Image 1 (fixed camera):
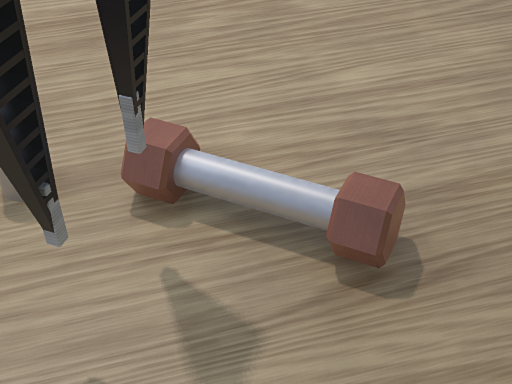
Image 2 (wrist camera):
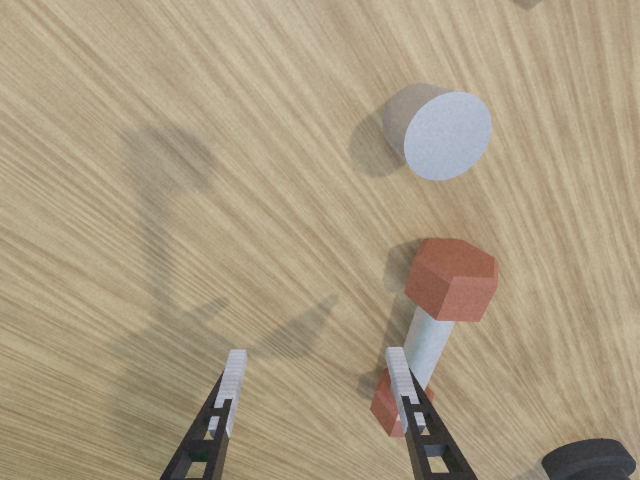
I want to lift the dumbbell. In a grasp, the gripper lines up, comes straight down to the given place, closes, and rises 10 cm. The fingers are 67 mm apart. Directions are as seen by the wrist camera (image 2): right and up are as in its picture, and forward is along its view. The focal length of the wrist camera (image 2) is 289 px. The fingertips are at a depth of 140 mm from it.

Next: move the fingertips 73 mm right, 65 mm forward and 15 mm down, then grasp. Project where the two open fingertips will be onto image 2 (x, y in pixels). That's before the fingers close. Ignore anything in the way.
[374, 338] and [467, 336]

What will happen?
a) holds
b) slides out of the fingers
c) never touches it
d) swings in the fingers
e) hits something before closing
a
